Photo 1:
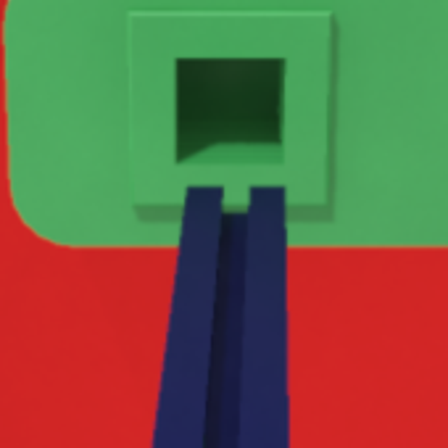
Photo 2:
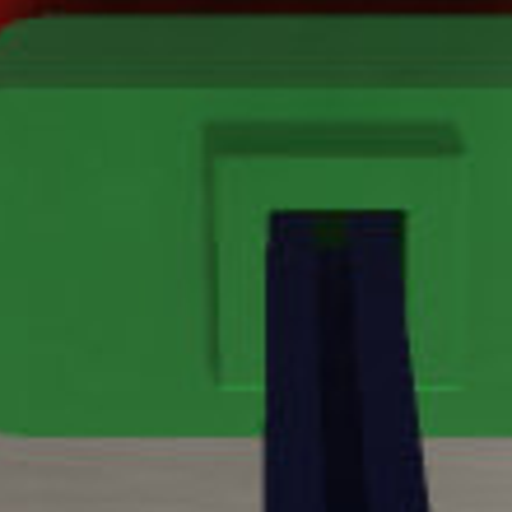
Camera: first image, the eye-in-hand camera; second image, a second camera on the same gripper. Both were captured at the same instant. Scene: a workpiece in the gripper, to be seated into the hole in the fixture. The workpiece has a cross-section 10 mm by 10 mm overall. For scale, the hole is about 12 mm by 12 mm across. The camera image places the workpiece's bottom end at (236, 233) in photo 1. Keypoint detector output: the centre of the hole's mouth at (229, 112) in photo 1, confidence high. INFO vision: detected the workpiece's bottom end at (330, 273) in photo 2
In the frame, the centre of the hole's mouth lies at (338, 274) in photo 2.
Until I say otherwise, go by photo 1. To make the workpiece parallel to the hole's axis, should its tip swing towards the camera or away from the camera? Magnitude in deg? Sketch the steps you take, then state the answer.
If it were straight, the workpiece would be seen about 19° from end-on
It's seen about 18° from end-on
Its tail end leans 19 - 18 = 1° towards the camera, so its tip points away from the camera
Final answer: 1° towards

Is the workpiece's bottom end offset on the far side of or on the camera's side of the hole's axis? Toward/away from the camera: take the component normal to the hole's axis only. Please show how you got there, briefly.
Photo 1: tip at (236, 233), hole at (229, 112)
Photo 2: tip at (330, 273), hole at (338, 274)
Let g be the gap along the axis, d the offset away from photo 1's camera, and s the offset to the right in photo 1
s ≈ 0.2 mm
In photo 1 it looks 12.2 mm out along the axis: 0.28 g + 0.96 d = 12.2
In photo 2 it looks -0.1 mm out along the axis: 0.31 g - 0.95 d + 0.06 s = -0.1
Solving: g = 20.4 mm, d = 6.8 mm
Final answer: far side

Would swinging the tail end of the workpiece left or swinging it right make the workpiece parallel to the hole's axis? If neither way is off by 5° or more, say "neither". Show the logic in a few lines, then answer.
Tip at (236, 233)
50 mm back along its center line: (225, 426)
If it were straight, that would be at (243, 440)
The difference has a component of 17.4 px left
At about 12.53 px/mm, that's 17.4 / 12.53 = 1.4 mm
Its tail end leans asin(1.4 / 50) = 2° that way, so its tip points right
Final answer: neither
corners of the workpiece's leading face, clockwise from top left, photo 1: (186, 185), (285, 186), (284, 280), (187, 279)
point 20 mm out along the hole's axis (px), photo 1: (231, 167)
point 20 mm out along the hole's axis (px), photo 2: (336, 350)
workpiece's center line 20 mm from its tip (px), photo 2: (335, 364)
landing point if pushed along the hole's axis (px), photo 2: (332, 200)
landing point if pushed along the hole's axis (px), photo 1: (233, 171)

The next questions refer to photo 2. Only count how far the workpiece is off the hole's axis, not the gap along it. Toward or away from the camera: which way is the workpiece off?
Toward the camera

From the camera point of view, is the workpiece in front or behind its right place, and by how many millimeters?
In front, 6.8 mm

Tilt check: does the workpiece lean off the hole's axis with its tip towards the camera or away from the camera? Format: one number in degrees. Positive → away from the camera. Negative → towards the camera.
-1
